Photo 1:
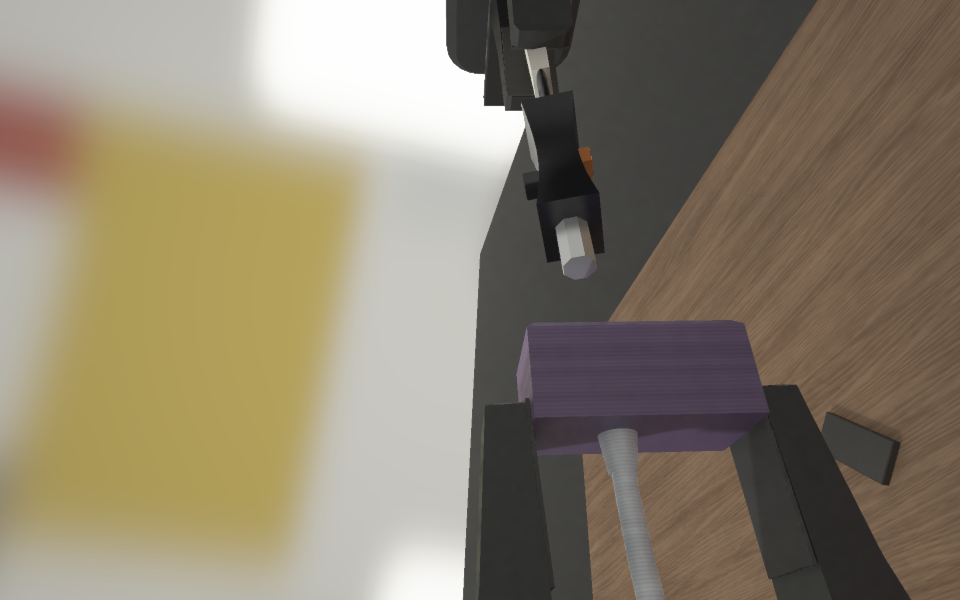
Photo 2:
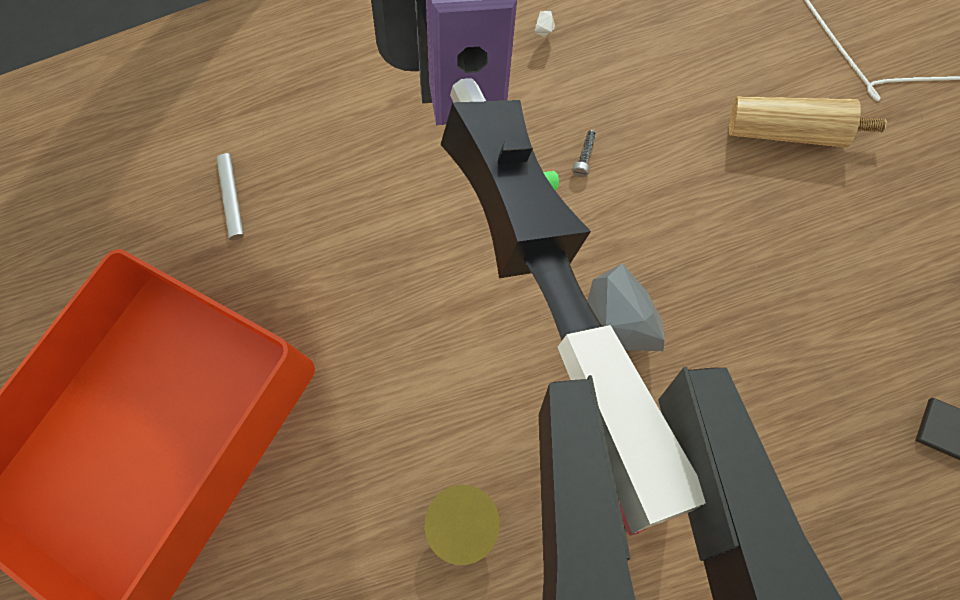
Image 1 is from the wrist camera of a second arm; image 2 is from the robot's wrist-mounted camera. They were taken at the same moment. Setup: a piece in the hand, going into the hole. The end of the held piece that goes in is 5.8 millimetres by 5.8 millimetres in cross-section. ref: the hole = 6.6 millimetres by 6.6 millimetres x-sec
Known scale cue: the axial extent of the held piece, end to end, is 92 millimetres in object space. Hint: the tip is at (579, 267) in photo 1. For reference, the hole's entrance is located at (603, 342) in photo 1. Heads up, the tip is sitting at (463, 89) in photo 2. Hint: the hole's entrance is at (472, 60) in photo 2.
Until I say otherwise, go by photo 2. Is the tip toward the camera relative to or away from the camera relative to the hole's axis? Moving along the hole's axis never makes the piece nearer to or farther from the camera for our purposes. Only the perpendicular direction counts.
toward

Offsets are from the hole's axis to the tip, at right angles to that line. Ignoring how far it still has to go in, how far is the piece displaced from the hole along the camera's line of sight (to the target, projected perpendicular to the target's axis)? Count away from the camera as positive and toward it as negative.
-3.8 mm

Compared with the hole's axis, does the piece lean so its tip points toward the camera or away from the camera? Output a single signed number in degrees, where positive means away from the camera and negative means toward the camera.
-2

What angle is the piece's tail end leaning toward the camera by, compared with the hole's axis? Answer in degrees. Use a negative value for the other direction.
-2

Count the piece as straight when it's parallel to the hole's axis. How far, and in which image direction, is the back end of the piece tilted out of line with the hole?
11° to the right

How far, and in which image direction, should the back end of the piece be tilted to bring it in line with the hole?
11° to the left
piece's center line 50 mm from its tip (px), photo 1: (547, 109)
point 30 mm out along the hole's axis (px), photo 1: (581, 202)
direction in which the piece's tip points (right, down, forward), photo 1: [0.04, 0.74, -0.67]
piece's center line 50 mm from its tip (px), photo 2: (558, 284)
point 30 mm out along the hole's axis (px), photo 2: (494, 161)
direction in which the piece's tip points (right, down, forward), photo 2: [-0.34, -0.83, 0.45]
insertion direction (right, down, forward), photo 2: [-0.15, -0.86, 0.48]
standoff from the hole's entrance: 12.4 mm
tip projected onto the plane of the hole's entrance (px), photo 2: (455, 49)
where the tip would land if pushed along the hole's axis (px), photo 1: (588, 331)

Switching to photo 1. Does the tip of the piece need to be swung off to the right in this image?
No.

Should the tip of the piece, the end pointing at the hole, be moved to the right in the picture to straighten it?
No

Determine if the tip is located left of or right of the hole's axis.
left

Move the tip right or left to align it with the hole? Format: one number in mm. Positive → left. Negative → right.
-2.1
